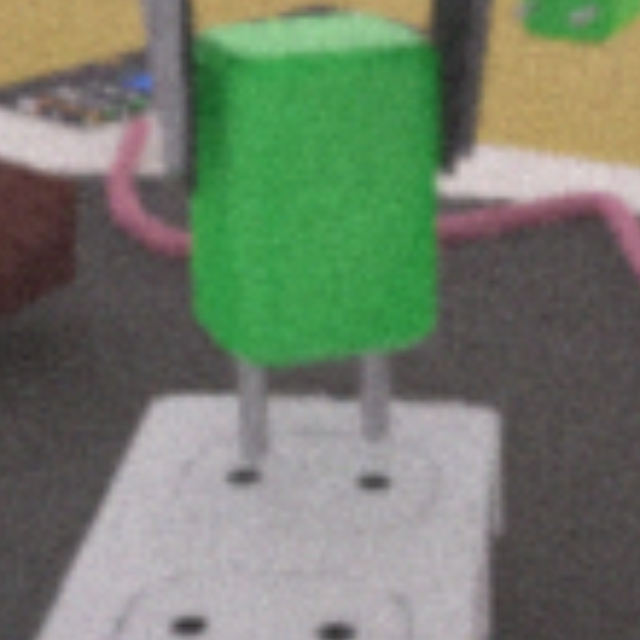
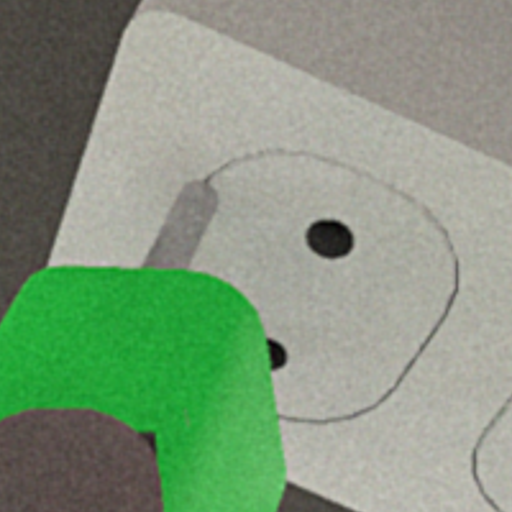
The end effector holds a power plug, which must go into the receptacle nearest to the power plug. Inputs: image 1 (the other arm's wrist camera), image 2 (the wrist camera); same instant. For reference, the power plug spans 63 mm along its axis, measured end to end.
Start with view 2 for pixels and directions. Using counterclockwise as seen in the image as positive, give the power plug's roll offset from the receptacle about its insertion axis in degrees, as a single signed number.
29
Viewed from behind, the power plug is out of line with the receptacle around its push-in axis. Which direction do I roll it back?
Clockwise
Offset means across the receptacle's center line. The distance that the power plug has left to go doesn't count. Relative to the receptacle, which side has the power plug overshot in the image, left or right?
Left
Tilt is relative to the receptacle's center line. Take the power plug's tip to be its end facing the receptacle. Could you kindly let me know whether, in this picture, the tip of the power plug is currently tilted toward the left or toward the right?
The tip is tilted toward the right.
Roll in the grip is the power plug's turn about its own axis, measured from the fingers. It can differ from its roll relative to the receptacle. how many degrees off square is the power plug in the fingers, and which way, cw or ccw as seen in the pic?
13° ccw
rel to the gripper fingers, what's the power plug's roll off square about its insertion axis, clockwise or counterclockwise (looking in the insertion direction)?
counterclockwise
